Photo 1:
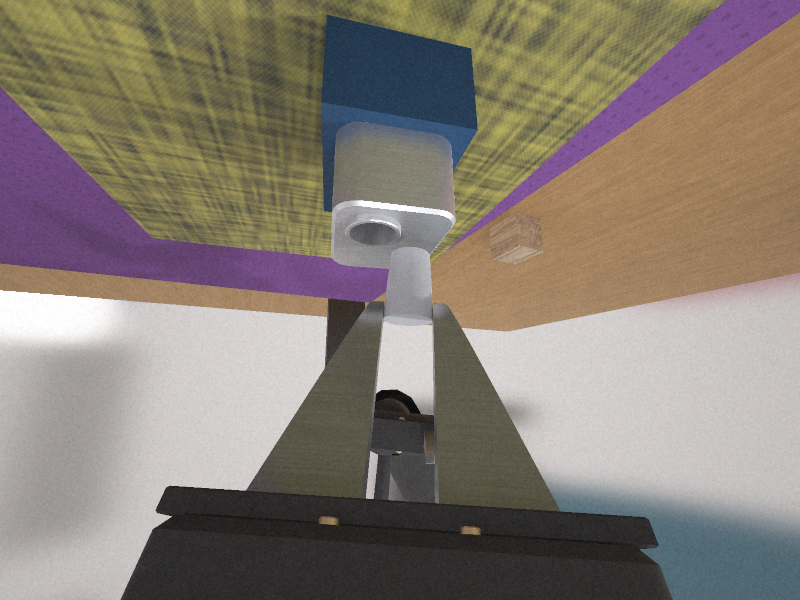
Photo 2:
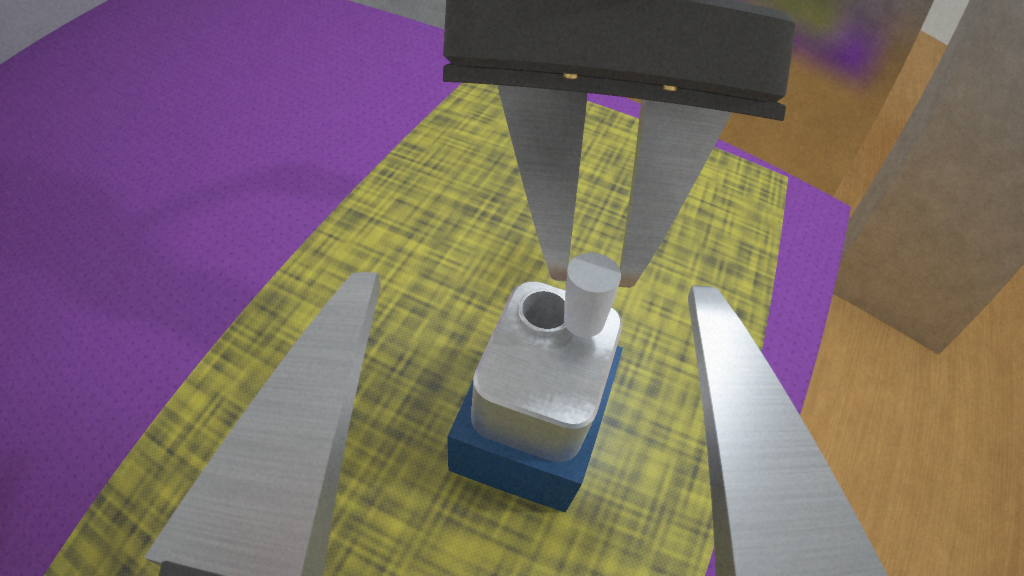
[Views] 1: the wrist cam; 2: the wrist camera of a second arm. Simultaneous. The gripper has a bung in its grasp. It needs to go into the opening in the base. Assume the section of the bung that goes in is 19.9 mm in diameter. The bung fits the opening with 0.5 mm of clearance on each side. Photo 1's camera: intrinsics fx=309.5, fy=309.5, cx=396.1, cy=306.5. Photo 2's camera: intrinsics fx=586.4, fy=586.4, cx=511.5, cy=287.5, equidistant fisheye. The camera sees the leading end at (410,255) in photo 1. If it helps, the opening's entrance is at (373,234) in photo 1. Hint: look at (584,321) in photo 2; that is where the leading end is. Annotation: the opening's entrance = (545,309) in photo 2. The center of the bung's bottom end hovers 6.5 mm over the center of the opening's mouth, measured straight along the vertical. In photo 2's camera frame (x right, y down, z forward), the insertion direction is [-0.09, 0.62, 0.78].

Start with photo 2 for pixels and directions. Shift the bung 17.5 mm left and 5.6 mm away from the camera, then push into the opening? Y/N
No. Swing the bung's rear end 3° right and 2° towards the camera, pivoting on its leading end. Then make that move, and slide it straight in.
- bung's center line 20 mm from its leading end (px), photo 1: (408,297)
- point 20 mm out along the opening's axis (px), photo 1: (372,278)
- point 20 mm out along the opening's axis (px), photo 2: (551,281)
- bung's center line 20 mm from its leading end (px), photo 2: (590,289)
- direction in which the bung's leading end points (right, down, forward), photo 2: [-0.04, 0.66, 0.75]
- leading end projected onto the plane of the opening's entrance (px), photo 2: (581,329)
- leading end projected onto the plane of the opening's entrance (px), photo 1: (410,242)

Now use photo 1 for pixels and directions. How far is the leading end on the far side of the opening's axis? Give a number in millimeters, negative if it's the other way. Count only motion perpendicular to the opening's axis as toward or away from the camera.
7.7

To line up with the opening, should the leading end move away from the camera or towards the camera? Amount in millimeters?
7.7 mm towards
